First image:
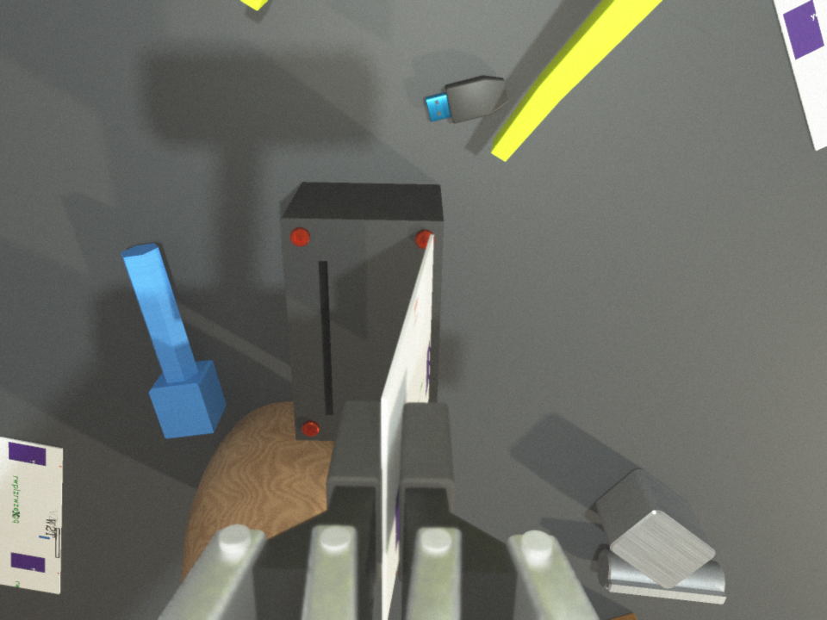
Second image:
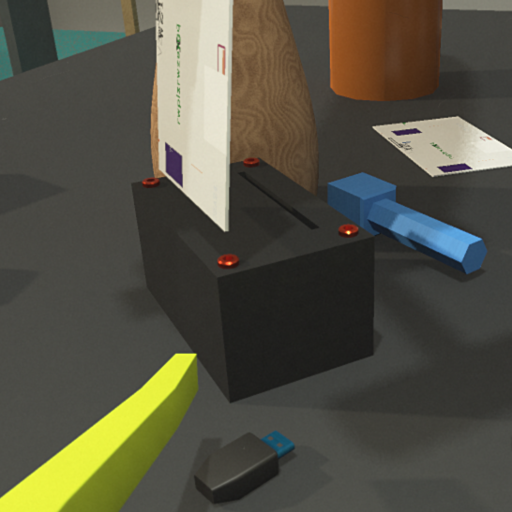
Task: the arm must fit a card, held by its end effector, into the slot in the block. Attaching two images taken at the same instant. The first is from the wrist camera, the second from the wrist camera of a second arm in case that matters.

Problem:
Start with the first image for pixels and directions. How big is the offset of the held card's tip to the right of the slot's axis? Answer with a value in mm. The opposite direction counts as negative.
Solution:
30.7
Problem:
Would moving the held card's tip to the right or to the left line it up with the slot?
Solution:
left
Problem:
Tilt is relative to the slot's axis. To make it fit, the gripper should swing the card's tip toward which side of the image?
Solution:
Left
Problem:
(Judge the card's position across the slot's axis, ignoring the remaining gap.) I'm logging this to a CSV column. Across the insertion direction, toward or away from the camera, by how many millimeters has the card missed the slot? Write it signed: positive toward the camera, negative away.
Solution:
18.1
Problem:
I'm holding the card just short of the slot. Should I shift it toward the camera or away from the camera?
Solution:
I should shift it away from the camera.
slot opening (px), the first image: [326, 342]
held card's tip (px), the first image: [429, 320]
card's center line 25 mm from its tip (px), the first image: [420, 362]
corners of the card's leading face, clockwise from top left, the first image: [430, 239], [433, 239], [428, 394], [425, 394]
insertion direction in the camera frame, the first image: [0.01, -0.43, 0.90]
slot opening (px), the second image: [275, 198]
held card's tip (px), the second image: [190, 197]
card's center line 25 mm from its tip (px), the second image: [189, 109]
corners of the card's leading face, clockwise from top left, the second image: [160, 171], [163, 170], [226, 229], [222, 230]
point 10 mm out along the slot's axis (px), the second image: [273, 168]
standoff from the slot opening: 12.2 mm
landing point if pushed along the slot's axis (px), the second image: [194, 236]
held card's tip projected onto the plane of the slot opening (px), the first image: [429, 303]
